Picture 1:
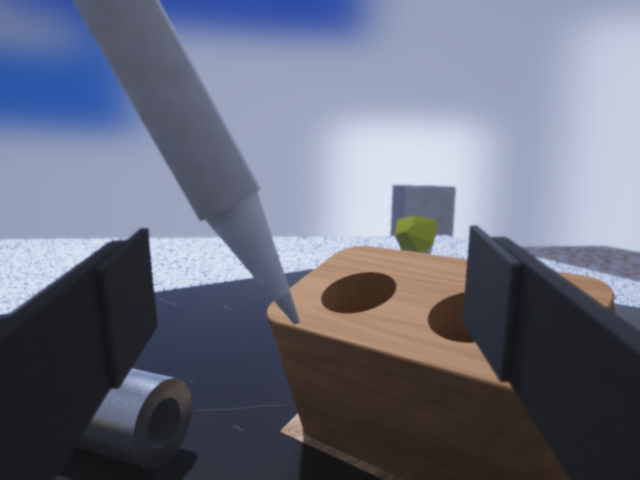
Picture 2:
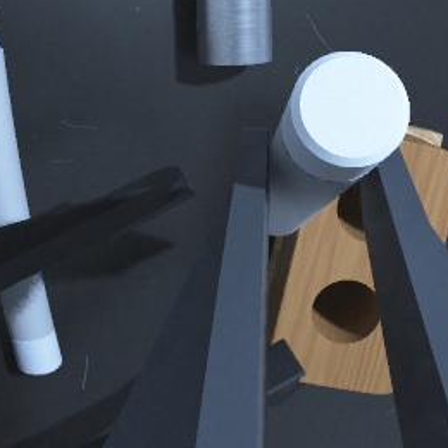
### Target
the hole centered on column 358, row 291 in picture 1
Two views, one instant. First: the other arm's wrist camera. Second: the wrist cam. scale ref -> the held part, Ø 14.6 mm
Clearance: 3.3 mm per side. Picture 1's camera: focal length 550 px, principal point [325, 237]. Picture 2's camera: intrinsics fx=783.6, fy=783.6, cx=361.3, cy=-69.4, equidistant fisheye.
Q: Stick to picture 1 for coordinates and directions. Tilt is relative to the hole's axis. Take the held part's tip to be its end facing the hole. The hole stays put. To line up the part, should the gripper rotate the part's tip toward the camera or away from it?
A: Rotate the tip 12° away from the camera.
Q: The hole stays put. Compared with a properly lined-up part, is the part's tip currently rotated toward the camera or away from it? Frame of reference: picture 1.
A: The tip is rotated 12° toward the camera.
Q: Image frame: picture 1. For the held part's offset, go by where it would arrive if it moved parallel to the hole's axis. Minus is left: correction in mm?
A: 16.5 mm
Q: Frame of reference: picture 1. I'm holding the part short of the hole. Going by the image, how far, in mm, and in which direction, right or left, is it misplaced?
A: 16.5 mm, left
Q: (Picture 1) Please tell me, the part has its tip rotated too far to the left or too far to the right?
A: Too far to the right.
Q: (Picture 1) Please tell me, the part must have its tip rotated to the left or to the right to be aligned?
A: To the left.
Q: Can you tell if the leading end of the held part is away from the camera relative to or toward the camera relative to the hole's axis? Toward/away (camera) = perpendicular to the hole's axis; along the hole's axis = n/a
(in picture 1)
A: Toward
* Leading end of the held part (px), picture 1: [296, 322]
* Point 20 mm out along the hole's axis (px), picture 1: [343, 226]
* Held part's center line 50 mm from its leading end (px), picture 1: [182, 118]
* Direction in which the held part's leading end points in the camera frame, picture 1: [0.46, 0.87, 0.19]
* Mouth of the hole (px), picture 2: [372, 208]
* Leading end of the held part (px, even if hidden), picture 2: [268, 219]
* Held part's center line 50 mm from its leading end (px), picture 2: [285, 196]
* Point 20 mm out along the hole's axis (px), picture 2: [383, 222]
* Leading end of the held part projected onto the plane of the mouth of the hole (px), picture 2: [267, 211]
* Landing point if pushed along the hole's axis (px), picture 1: [309, 364]
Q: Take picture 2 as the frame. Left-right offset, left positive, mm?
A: 31.1 mm
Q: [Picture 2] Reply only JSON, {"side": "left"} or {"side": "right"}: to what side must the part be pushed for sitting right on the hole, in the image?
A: {"side": "right"}
